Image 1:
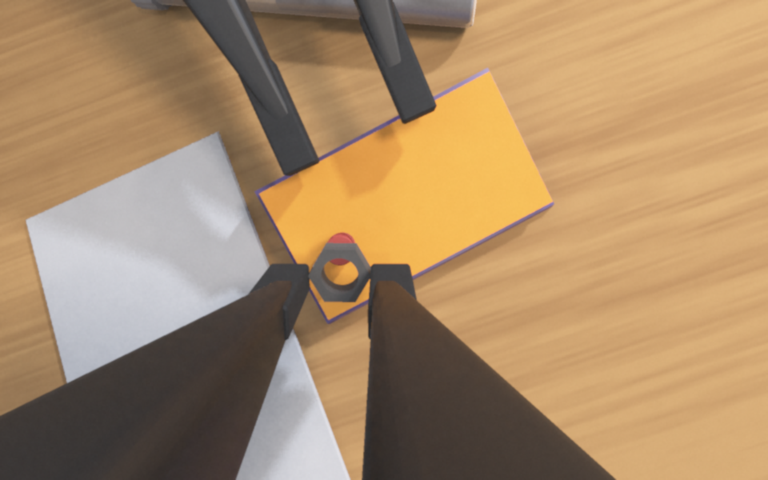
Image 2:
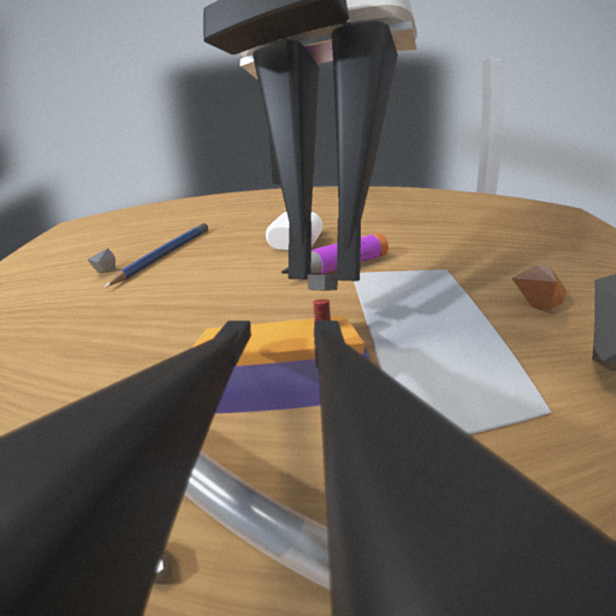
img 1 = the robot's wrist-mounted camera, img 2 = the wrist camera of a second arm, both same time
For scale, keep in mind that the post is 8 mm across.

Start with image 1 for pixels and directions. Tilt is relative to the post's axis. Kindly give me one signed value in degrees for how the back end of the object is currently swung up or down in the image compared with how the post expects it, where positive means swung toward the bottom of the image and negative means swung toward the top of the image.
+9°

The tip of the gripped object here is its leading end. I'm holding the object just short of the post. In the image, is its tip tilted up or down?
Up

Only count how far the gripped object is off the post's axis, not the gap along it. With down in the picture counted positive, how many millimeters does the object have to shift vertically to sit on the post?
-4 mm
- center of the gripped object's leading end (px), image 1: (341, 267)
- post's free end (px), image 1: (339, 250)
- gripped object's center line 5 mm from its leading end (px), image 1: (340, 274)
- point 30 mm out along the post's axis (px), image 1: (332, 266)
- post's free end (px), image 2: (321, 300)
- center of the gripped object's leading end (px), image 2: (322, 289)
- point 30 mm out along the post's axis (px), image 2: (316, 233)
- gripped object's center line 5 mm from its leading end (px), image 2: (322, 278)
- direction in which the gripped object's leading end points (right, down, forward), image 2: [-0.02, 0.99, 0.12]
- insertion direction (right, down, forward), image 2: [0.08, 0.97, 0.25]
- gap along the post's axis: 0.004 m
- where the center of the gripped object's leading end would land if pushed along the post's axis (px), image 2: (322, 298)
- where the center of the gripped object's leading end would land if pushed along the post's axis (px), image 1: (342, 265)

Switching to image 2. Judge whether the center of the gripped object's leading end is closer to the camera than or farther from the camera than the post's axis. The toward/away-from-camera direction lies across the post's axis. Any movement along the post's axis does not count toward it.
farther

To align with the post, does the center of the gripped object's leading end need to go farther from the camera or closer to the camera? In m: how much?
closer, 0.004 m

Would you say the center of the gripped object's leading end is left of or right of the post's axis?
right

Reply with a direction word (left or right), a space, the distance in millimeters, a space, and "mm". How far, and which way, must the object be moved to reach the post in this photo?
left 1 mm
